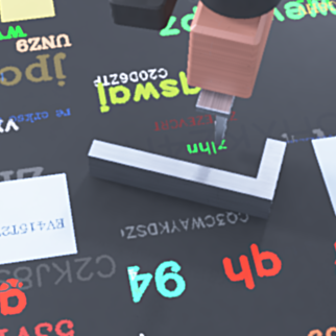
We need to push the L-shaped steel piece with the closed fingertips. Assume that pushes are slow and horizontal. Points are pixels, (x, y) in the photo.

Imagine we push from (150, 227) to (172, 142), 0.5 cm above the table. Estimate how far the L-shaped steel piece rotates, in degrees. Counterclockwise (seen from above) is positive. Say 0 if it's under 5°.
-36
